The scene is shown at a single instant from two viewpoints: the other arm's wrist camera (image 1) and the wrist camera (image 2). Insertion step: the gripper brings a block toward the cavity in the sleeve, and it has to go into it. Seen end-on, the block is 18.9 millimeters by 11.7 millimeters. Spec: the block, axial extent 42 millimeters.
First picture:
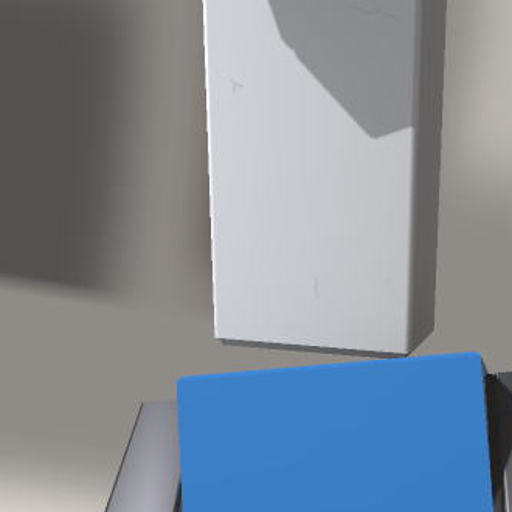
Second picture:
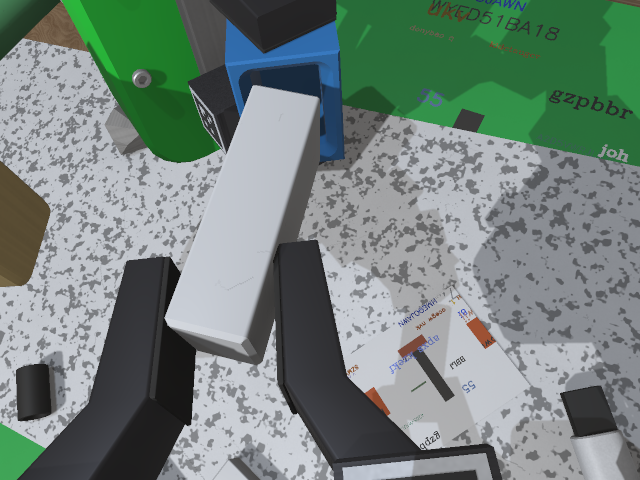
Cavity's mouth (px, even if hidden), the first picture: [351, 372]
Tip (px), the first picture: [330, 341]
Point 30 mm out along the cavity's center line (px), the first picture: [332, 82]
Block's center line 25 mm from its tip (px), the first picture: [331, 73]
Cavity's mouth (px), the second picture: [292, 118]
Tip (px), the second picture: [290, 122]
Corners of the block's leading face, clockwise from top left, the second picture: [257, 84], [317, 95], [317, 155], [267, 145]
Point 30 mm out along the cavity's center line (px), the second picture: [301, 250]
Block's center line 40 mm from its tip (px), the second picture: [221, 332]
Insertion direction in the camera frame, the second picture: [-0.08, -0.83, 0.55]
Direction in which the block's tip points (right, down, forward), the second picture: [0.23, -0.89, 0.39]
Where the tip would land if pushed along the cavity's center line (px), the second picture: [289, 110]
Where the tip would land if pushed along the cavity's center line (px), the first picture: [332, 373]
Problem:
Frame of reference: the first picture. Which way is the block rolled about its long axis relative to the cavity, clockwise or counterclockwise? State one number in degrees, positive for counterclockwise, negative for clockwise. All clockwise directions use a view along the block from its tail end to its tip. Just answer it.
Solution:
-5
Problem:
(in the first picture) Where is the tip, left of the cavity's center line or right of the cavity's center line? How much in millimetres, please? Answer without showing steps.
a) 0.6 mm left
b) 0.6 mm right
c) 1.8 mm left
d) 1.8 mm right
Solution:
c
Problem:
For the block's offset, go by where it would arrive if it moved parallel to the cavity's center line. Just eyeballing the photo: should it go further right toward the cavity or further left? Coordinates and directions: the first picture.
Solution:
It should go further right.
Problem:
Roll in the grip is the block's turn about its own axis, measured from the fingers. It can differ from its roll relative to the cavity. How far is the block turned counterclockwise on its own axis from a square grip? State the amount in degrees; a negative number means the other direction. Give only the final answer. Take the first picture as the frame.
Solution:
-4
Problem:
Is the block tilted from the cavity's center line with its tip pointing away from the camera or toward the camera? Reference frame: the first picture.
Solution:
Away
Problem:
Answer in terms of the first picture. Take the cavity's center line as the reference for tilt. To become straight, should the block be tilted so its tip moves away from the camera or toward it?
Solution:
It should be tilted so its tip moves toward the camera.
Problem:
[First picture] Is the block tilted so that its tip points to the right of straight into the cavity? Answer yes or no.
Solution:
no
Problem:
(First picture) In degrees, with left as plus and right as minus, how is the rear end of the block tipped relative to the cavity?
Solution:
-4°
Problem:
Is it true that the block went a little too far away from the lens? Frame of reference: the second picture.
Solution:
No
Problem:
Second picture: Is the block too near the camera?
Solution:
Yes
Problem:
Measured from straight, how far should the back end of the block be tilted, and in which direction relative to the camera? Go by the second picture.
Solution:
10°, toward the camera
